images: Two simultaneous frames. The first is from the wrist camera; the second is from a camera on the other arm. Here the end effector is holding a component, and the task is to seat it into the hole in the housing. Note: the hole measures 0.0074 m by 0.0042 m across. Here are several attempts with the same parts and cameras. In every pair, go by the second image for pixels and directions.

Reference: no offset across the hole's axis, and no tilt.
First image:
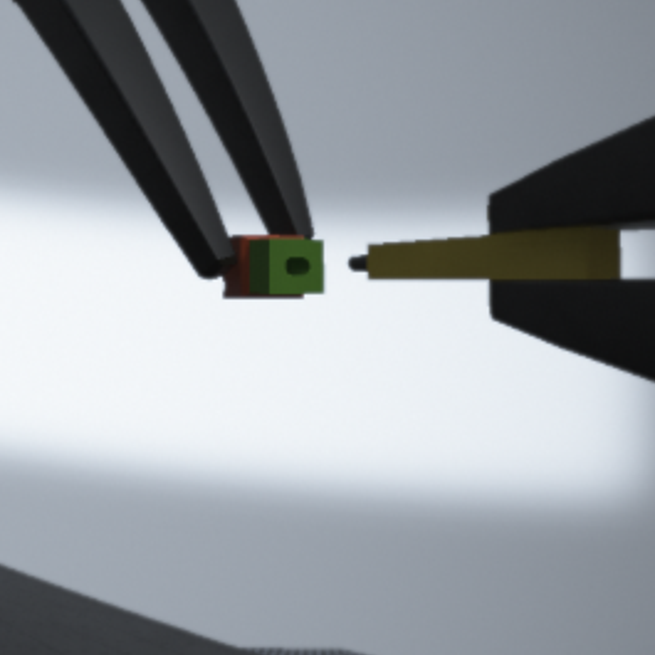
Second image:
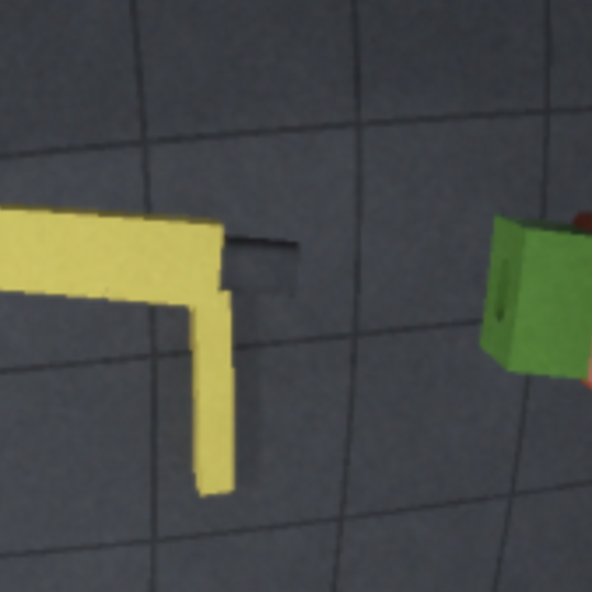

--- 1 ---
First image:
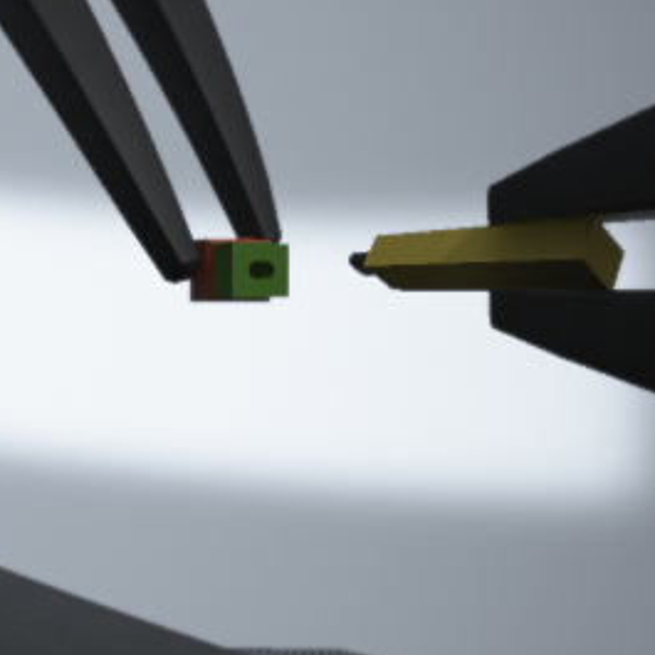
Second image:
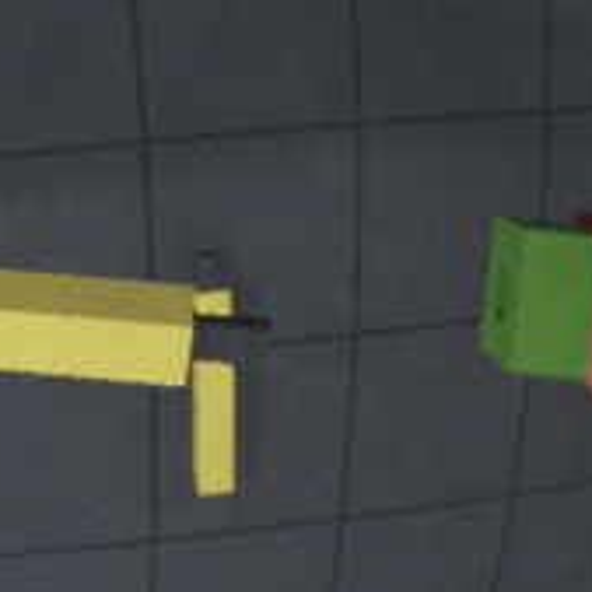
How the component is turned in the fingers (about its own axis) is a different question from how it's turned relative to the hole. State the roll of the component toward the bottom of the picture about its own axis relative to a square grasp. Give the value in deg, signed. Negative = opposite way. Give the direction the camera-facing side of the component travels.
31
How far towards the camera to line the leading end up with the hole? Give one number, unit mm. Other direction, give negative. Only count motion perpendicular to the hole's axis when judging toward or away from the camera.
0.8

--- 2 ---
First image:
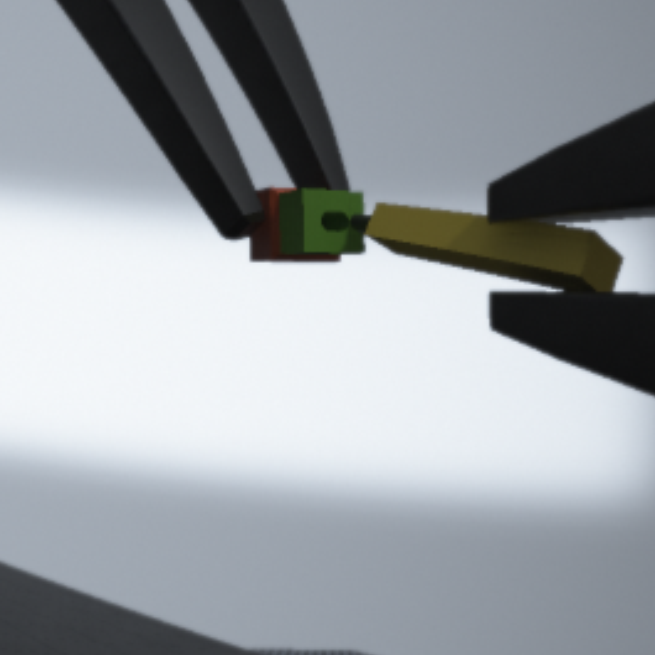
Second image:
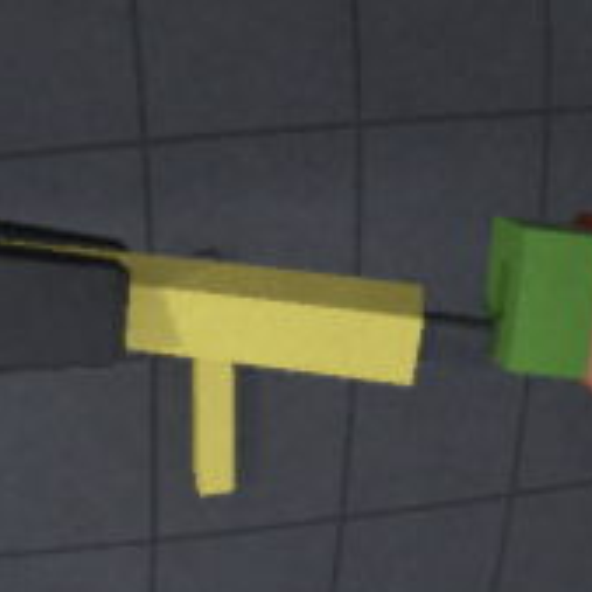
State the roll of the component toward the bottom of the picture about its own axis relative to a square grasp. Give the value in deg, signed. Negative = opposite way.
23
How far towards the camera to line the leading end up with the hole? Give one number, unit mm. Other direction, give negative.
1.6

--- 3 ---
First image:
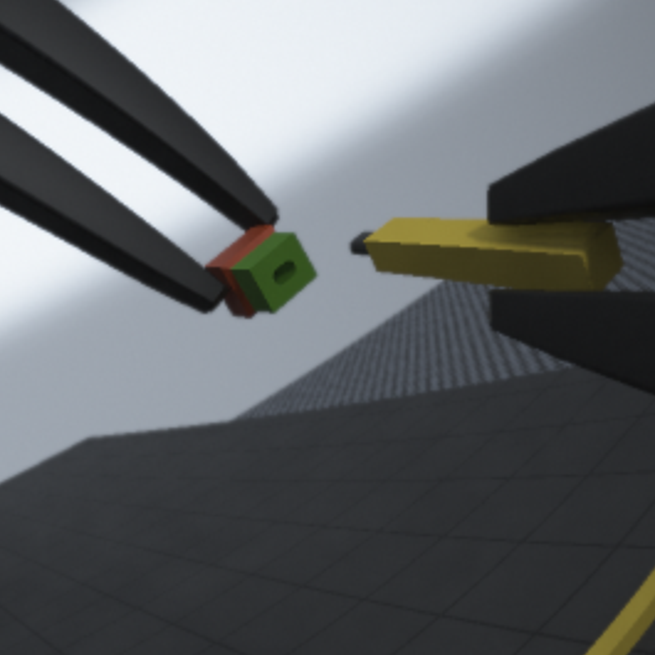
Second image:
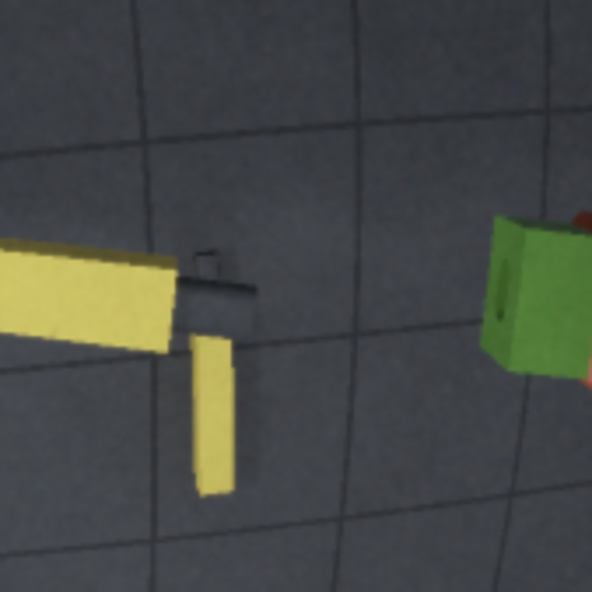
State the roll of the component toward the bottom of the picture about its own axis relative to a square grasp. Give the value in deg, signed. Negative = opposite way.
-31
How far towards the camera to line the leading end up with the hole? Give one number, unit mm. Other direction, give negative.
-4.2
